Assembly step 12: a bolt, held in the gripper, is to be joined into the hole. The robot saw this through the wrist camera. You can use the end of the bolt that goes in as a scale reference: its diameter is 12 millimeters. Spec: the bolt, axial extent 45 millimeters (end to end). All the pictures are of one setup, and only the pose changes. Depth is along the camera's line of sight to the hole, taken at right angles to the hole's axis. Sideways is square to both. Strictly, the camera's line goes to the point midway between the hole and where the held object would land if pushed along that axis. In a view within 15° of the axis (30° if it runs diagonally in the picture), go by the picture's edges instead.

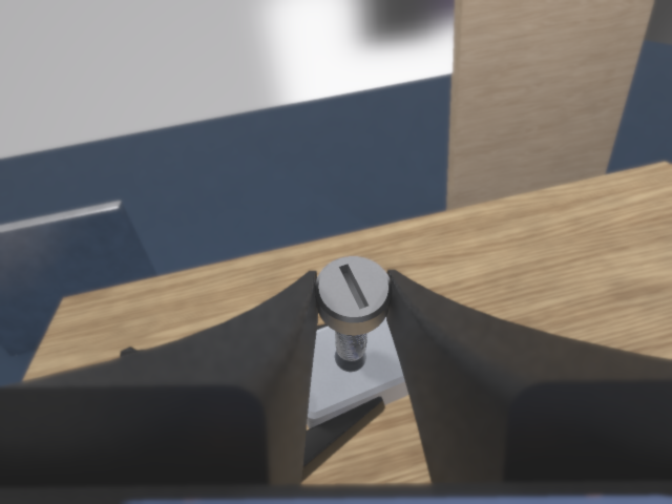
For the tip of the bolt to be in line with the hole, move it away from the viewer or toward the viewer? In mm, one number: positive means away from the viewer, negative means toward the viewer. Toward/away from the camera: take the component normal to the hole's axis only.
0.0

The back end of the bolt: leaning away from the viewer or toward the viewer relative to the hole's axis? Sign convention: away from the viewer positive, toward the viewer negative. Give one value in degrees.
0.0

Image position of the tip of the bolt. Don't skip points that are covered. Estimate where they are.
(350,346)

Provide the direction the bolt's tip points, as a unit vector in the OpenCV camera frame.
[0.01, 0.58, 0.81]

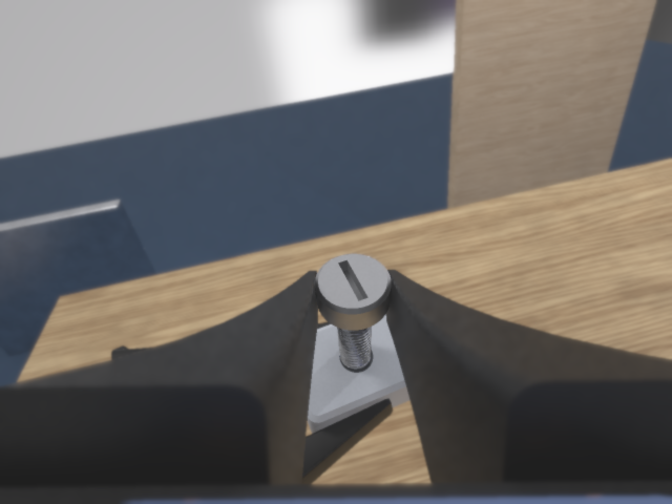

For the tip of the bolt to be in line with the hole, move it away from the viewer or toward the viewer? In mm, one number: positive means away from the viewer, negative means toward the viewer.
0.0

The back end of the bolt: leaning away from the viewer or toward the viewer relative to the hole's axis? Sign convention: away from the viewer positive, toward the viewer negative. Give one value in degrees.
6.6

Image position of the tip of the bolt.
(355,355)

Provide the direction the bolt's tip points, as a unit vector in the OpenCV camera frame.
[0.05, 0.67, 0.74]

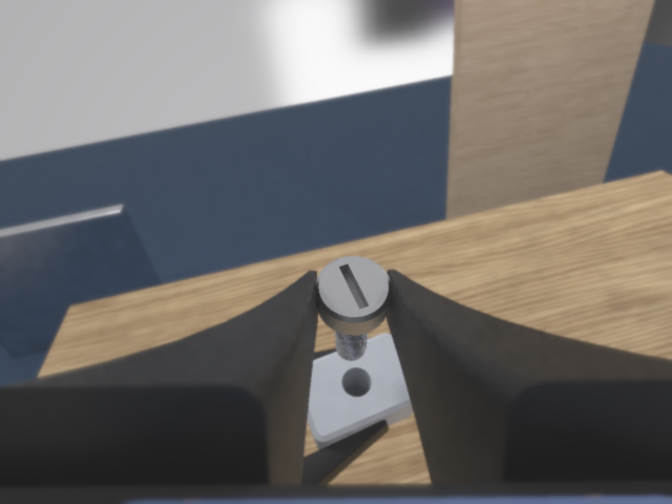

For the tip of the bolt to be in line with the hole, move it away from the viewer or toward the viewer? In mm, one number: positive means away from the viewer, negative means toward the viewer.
-4.4

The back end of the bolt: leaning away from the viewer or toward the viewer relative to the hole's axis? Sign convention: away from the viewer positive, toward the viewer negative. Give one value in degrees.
0.0

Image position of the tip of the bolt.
(350,346)

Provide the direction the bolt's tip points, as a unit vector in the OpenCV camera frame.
[0.01, 0.58, 0.81]

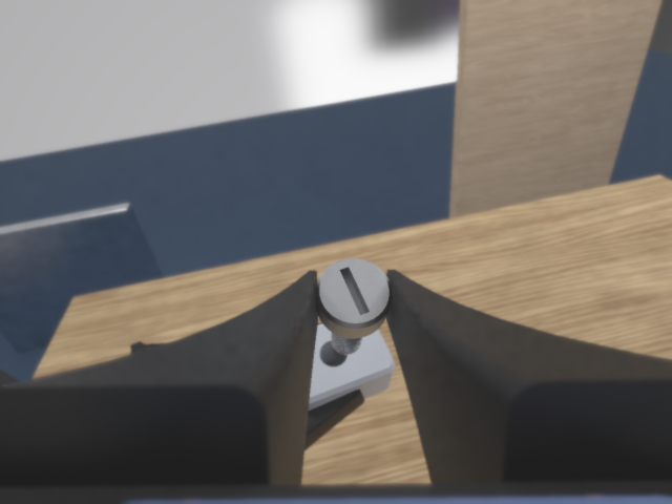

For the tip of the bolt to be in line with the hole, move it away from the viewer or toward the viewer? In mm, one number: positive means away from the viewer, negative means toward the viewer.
6.9

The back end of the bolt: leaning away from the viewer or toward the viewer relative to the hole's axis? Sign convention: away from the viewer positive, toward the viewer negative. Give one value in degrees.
-5.7

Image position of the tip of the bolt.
(346,340)

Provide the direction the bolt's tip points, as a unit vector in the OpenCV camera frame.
[-0.03, 0.51, 0.86]

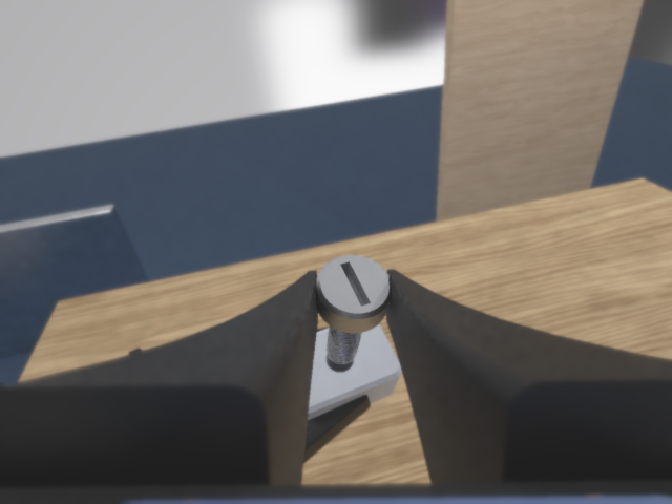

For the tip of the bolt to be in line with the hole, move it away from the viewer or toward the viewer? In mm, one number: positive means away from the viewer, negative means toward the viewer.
8.6

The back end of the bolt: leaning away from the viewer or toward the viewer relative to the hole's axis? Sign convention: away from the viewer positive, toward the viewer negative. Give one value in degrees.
2.4

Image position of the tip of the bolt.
(341,350)

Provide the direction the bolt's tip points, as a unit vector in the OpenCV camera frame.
[-0.08, 0.62, 0.78]

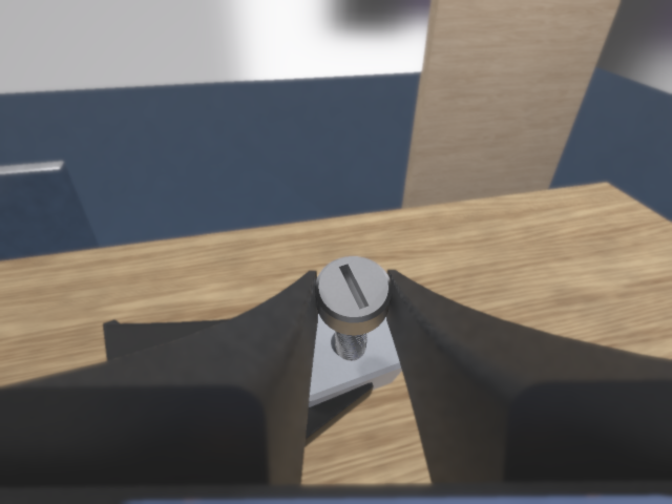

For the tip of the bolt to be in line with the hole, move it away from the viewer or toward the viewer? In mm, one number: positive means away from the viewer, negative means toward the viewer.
5.9

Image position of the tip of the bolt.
(350,346)

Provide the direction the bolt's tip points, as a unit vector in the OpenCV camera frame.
[0.01, 0.58, 0.81]

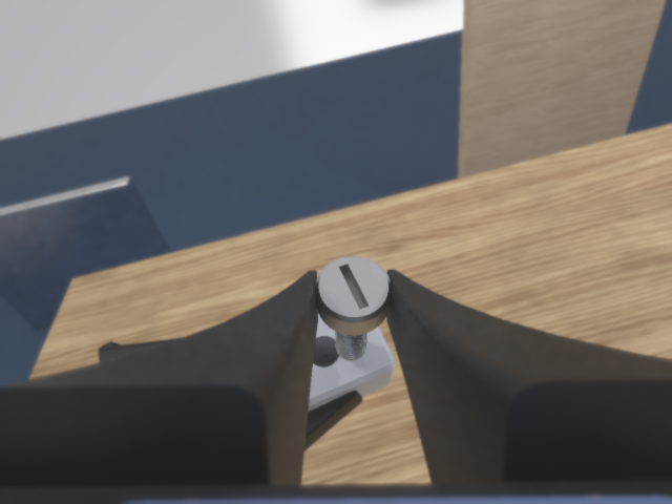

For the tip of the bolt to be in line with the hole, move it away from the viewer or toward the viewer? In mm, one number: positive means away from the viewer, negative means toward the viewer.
2.1

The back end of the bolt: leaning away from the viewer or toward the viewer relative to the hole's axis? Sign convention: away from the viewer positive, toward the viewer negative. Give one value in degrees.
4.0

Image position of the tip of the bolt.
(350,346)

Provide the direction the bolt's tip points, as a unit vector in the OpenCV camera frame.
[0.01, 0.58, 0.81]

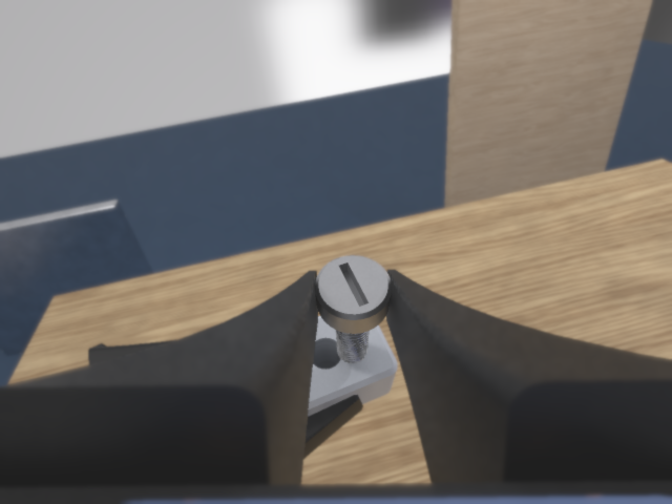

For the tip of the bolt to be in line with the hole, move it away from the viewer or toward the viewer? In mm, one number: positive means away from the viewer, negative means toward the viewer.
0.0

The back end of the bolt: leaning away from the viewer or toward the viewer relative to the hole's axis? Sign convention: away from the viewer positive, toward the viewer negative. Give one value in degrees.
2.3

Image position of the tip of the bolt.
(352,349)

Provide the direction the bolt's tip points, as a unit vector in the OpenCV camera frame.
[0.02, 0.61, 0.79]
